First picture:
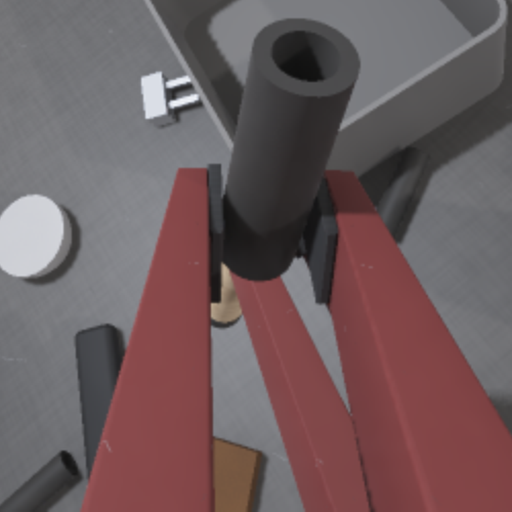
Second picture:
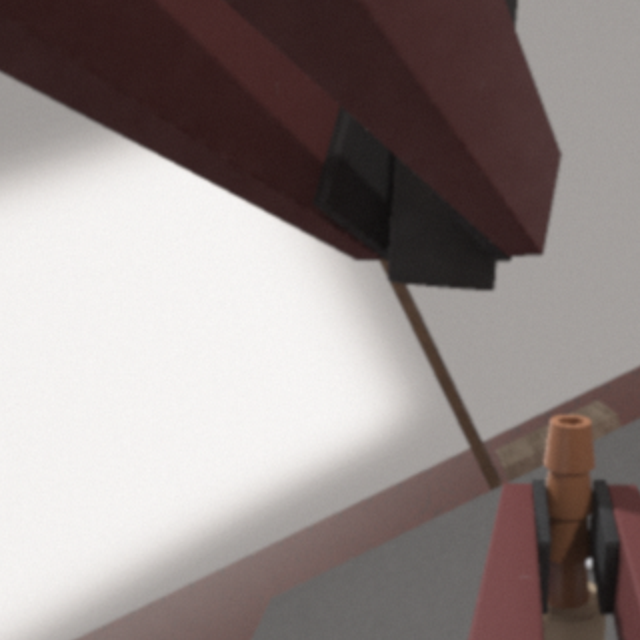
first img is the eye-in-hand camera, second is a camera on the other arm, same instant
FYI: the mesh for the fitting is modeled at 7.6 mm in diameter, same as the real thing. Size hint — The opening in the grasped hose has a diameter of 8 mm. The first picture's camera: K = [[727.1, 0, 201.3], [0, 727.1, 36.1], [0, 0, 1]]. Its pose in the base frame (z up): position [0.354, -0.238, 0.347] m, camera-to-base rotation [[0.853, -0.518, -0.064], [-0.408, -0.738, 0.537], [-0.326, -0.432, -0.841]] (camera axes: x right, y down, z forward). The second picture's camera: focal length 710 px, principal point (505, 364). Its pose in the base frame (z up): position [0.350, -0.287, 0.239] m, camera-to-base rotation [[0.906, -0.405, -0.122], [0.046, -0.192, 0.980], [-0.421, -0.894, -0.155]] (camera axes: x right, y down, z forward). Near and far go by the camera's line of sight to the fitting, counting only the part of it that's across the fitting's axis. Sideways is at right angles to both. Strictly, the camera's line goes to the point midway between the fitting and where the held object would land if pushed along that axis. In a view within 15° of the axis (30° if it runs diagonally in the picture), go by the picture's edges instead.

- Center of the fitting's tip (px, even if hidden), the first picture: (273, 171)
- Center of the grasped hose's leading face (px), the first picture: (255, 244)
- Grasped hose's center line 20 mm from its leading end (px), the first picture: (275, 168)
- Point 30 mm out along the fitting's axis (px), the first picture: (304, 90)
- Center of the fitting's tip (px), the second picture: (571, 420)
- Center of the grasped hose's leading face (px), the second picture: (441, 286)
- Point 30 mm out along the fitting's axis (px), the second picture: (578, 208)
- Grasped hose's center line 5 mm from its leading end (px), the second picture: (444, 242)
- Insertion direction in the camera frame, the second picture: [-0.01, 0.97, 0.23]
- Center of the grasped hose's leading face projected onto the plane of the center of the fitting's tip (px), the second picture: (442, 461)
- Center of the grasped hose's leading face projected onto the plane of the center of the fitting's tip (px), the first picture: (237, 287)

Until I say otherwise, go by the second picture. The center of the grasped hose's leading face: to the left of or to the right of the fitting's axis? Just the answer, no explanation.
Left

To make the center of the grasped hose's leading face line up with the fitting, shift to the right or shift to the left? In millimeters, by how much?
Right, 17 mm

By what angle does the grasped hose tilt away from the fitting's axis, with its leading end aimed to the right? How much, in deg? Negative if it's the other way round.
-4

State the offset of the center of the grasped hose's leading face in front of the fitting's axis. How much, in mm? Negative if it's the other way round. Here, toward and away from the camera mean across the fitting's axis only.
17

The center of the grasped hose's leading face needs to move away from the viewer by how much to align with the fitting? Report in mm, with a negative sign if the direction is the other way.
17

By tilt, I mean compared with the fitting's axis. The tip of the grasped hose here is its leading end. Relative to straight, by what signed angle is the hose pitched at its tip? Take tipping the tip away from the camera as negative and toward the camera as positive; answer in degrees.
+9°
